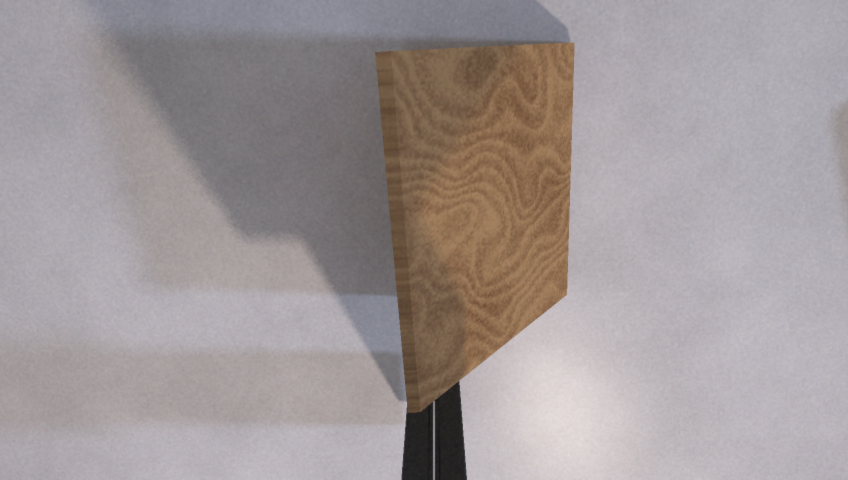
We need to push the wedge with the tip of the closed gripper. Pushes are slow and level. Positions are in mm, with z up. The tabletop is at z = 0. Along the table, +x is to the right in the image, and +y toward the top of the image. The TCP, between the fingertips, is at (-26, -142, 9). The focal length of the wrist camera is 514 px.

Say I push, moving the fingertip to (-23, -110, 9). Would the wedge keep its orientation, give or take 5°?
Yes
